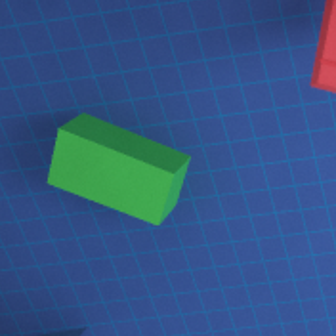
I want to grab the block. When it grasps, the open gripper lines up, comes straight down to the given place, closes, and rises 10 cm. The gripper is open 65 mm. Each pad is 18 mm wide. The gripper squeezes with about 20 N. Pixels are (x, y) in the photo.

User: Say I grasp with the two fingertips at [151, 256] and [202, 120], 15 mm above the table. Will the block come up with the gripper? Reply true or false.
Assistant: true
